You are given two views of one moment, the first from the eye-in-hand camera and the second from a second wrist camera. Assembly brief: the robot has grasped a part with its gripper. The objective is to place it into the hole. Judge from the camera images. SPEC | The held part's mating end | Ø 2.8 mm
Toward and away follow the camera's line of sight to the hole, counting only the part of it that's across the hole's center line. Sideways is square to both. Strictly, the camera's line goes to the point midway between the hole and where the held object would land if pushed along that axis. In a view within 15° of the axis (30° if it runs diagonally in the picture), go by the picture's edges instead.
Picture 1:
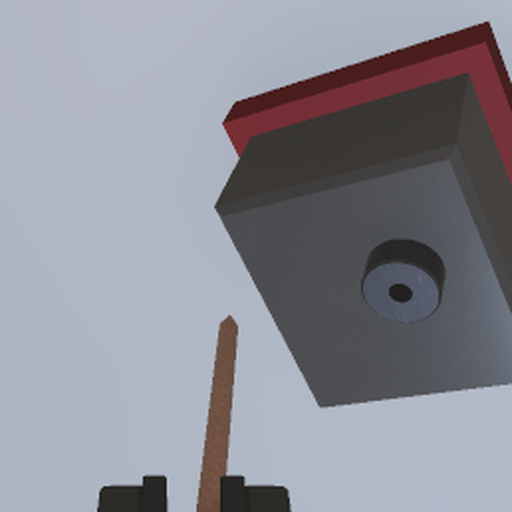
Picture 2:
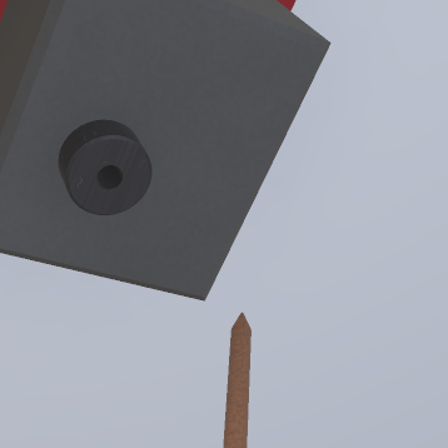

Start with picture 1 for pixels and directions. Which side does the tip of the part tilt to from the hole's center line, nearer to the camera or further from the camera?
further
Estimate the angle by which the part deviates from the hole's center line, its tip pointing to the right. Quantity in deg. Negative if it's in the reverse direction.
-9.3
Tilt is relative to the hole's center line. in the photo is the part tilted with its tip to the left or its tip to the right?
left
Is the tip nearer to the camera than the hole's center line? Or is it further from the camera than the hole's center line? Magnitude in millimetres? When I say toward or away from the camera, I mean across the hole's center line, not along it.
further, 5 mm
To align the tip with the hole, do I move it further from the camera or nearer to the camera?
nearer
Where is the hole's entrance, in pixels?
(400, 293)
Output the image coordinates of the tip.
(229, 316)
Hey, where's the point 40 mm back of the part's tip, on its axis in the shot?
(214, 465)
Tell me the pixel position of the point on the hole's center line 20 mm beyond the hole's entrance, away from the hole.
(381, 382)
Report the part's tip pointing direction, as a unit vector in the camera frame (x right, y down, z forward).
[0.11, -0.29, 0.95]
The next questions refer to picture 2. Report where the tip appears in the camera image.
(242, 313)
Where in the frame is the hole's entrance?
(109, 177)
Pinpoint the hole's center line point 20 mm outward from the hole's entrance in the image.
(145, 247)
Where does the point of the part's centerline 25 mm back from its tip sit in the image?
(235, 432)
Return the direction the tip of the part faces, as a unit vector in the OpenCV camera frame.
[0.06, -0.53, 0.85]
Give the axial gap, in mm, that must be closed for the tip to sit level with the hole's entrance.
12 mm
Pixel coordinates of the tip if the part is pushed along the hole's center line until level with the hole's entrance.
(216, 271)
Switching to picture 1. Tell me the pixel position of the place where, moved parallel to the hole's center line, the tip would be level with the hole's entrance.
(249, 269)
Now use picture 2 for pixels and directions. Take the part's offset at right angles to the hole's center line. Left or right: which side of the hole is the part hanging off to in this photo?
right
